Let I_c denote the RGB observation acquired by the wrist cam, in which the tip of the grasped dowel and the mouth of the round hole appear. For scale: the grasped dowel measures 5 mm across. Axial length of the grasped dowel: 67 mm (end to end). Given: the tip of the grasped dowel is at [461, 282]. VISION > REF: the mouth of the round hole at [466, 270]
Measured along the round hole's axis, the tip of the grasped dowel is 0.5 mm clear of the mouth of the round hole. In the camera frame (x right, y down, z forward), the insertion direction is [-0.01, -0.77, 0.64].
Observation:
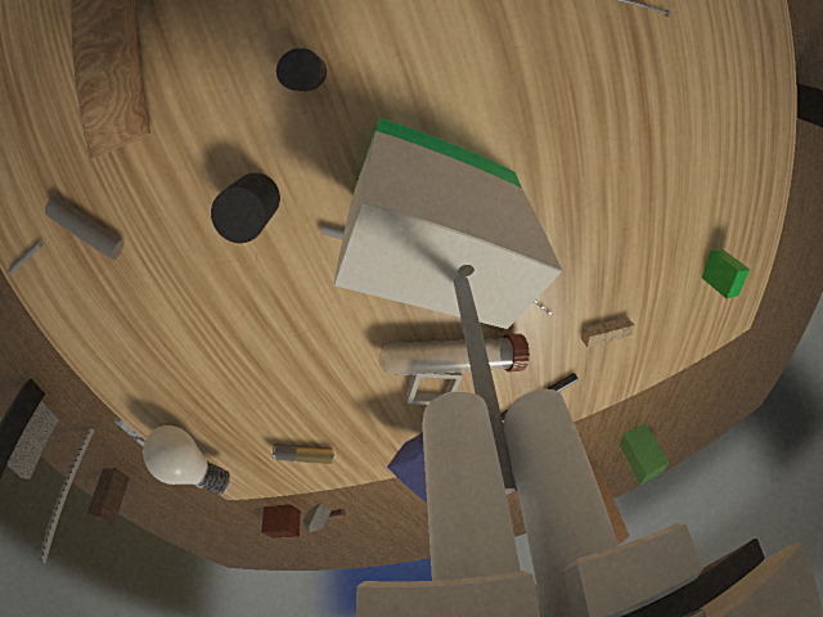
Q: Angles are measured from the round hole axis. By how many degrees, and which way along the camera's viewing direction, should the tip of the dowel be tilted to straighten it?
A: 7.0° toward the camera

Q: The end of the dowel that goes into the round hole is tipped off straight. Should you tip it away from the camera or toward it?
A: toward
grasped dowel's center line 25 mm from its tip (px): [474, 339]
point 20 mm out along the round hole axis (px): [474, 321]
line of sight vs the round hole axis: 44.7°
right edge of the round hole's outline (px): [474, 269]
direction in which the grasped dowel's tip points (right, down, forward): [-0.04, -0.68, 0.73]
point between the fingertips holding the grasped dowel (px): [493, 410]

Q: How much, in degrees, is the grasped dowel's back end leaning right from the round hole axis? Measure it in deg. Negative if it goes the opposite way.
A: 2.9

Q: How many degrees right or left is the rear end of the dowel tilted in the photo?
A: 2.9° right.

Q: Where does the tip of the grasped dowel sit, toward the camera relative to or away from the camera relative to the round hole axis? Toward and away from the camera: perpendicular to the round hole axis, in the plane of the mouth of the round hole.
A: away

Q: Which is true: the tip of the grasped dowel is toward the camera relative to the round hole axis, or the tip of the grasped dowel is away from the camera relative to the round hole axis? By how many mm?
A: 4.3 mm away
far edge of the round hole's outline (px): [467, 276]
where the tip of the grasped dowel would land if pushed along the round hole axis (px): [461, 281]
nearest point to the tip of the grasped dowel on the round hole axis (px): [466, 271]
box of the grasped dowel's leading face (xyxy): [453, 275, 468, 288]
